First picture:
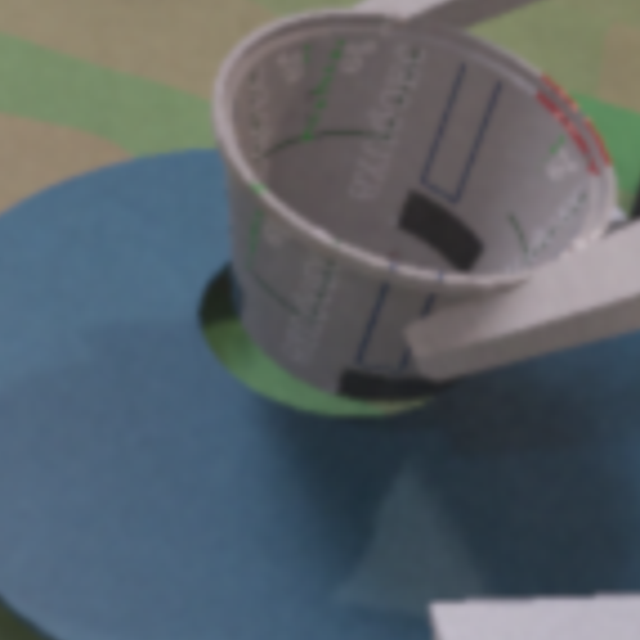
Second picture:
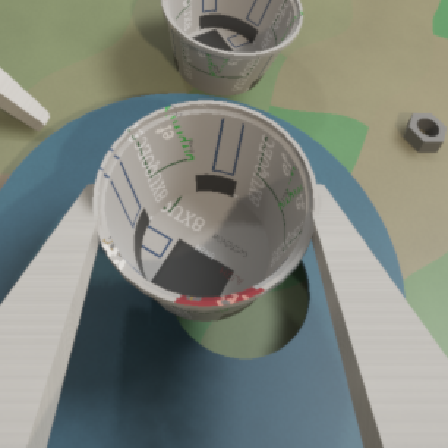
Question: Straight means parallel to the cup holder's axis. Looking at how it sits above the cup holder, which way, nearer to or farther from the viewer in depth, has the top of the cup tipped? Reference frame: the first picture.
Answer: Toward the viewer

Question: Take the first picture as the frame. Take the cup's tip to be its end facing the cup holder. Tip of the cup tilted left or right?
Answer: Left

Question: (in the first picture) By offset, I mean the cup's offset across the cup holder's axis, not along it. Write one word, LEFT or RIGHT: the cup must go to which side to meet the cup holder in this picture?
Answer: LEFT

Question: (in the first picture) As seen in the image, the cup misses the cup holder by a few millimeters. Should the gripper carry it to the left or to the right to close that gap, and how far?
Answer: To the left, 3.2 mm

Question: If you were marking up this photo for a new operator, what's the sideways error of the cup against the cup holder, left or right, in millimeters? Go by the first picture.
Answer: Right, 3.2 mm

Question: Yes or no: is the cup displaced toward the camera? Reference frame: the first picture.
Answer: Yes

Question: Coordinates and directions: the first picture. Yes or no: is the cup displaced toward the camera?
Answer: Yes
